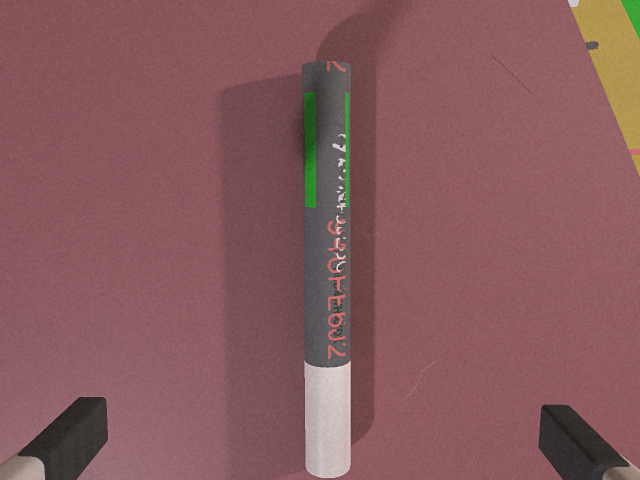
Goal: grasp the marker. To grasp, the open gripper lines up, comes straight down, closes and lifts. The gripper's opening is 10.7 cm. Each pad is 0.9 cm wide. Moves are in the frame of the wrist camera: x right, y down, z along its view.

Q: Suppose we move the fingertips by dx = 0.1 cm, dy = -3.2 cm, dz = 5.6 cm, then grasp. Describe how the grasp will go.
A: It's held firmly, and lifts cleanly.
